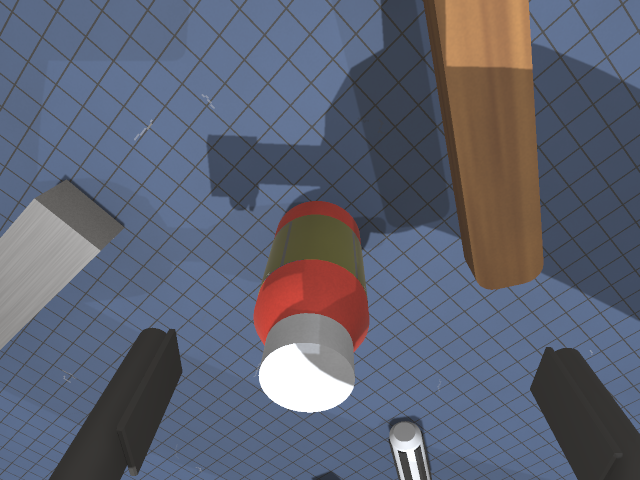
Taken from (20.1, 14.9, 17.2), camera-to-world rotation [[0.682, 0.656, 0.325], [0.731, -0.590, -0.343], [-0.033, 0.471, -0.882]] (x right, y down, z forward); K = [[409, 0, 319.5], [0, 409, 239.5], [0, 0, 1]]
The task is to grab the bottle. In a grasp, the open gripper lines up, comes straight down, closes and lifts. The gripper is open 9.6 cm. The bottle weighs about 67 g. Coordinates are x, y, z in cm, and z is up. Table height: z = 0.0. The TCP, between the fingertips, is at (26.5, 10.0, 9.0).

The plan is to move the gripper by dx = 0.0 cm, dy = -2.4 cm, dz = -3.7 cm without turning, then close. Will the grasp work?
Yes.
